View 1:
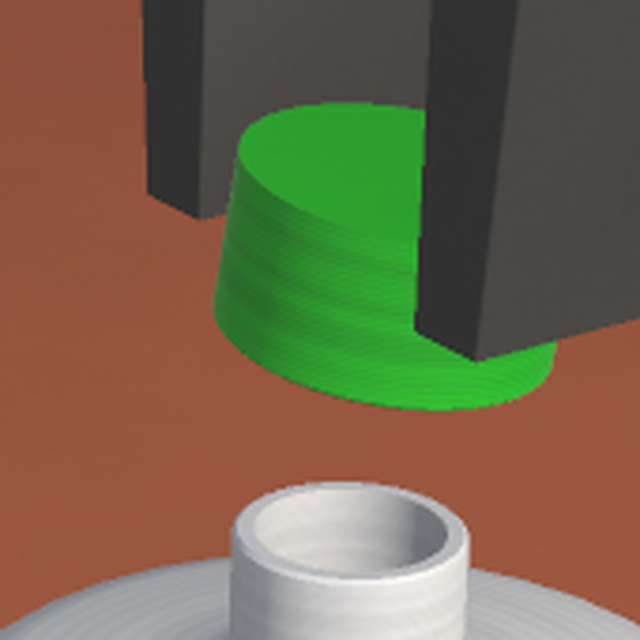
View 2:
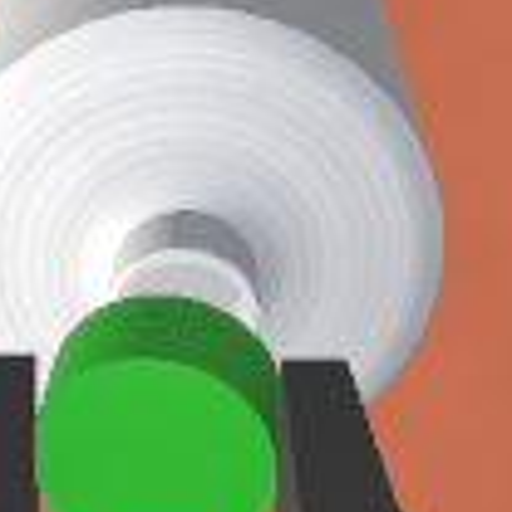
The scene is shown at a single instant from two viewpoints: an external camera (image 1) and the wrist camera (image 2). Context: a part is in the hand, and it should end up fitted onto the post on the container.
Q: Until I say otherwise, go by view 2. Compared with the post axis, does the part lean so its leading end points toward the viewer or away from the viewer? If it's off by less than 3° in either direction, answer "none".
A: Toward
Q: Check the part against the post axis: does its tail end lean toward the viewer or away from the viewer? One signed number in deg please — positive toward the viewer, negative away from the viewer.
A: -4.2
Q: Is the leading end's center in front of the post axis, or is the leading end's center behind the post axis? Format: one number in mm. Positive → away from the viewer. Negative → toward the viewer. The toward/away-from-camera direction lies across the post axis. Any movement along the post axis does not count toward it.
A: 0
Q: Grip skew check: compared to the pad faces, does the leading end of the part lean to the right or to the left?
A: Right
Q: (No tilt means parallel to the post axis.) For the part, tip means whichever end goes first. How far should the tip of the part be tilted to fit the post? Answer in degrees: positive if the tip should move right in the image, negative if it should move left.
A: -6.2°
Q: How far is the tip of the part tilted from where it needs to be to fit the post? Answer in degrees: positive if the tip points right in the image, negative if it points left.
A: +6.2°
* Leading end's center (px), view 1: [381, 335]
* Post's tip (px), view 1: [350, 529]
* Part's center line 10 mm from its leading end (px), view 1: [409, 188]
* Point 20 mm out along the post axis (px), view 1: [363, 237]
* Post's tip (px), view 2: [184, 319]
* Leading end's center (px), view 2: [166, 392]
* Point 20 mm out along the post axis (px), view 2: [185, 421]
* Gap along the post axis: 14 mm
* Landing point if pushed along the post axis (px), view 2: [167, 323]
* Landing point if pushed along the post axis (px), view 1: [372, 537]
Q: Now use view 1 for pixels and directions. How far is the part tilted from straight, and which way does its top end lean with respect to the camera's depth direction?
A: 2.1 degrees, top end toward the camera
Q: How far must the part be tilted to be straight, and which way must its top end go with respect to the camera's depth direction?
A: 2.1 degrees, top end away from the camera
